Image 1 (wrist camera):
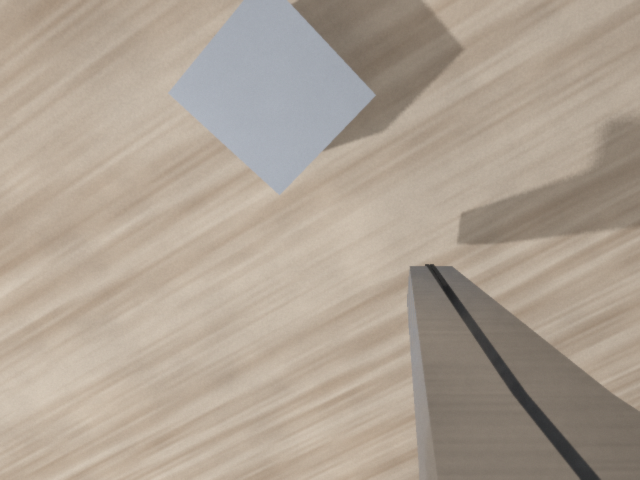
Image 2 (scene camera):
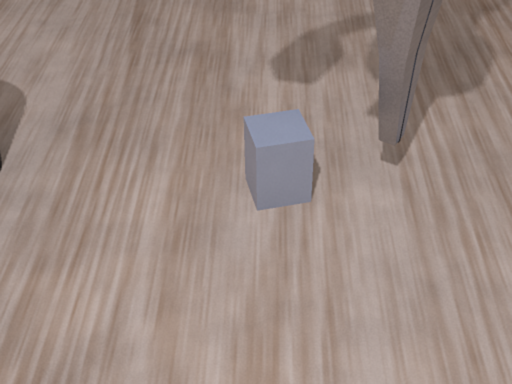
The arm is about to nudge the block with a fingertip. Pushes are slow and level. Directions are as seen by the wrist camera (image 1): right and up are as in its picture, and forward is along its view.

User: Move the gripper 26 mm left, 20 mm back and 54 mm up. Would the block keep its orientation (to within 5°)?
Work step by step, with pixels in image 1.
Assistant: The push goes from (427, 280) to (348, 83).
In image 1, it goes mostly up.
The center of mass is at (279, 91).
The push's line passes right of the center of mass.
Pushing up, right of the center of mass, turns it counterclockwise.
Answer: No

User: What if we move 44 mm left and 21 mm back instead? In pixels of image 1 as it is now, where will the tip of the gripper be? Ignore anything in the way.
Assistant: (278, 288)

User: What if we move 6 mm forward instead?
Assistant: (422, 279)
